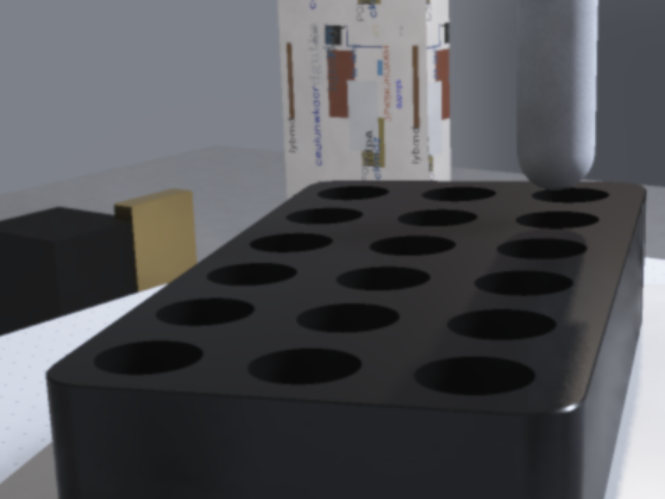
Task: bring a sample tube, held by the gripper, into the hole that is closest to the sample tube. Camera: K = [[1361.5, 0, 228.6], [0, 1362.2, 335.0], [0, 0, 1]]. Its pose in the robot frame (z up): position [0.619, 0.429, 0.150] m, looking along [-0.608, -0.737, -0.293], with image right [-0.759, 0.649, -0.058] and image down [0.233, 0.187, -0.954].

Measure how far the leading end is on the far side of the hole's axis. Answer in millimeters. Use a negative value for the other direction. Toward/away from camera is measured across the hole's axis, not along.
0.2

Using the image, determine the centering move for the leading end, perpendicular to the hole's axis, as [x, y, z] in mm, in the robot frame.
[-0.1, 0.5, 0.0]

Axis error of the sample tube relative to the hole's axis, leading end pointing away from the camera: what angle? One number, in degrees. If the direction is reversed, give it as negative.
0.3

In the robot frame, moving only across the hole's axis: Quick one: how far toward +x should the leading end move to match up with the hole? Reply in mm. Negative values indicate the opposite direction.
-0.1

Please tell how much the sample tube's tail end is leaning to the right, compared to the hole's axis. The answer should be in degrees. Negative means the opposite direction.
0.0

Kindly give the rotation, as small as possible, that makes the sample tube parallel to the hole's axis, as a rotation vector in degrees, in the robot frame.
[0, 0, 0]

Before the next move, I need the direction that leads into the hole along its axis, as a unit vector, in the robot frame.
[0.00, 0.00, -1.00]

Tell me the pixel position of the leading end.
[555, 188]

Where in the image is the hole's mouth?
[557, 219]

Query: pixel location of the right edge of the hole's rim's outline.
[599, 219]

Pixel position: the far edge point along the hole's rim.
[557, 210]

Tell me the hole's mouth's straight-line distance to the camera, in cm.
31.3 cm

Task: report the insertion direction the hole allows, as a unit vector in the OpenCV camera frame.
[0.06, 0.95, 0.29]

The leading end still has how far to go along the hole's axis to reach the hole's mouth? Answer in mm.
7.0 mm

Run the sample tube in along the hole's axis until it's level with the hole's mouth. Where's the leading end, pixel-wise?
[554, 219]

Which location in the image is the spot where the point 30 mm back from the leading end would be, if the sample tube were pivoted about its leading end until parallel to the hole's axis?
[556, 51]

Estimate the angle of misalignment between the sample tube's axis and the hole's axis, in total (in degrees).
0.3°
